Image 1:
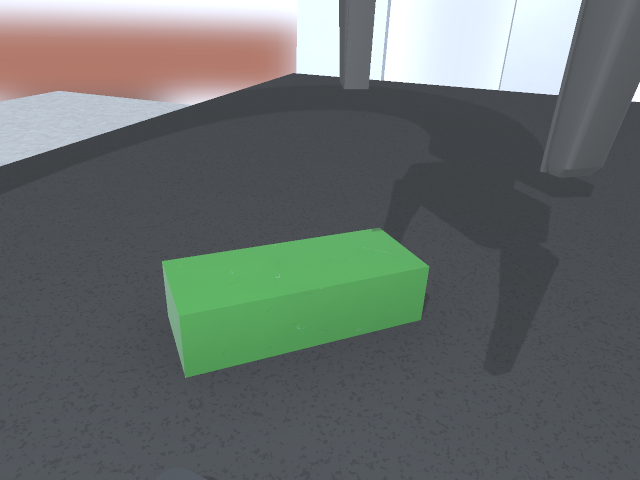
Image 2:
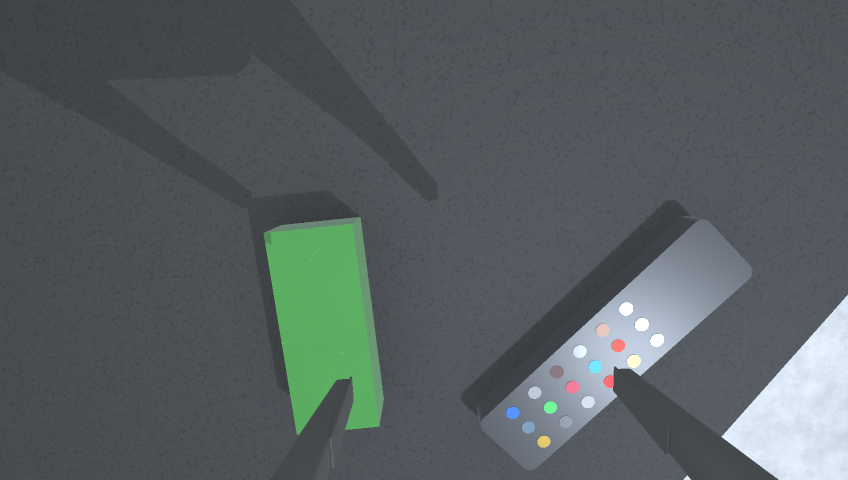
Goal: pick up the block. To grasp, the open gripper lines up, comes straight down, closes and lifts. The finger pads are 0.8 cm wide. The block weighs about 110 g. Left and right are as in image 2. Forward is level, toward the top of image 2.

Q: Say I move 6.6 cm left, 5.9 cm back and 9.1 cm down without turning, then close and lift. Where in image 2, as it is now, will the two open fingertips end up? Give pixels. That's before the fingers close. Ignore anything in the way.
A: [259, 407] and [414, 401]

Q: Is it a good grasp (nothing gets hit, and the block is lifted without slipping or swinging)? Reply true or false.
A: true
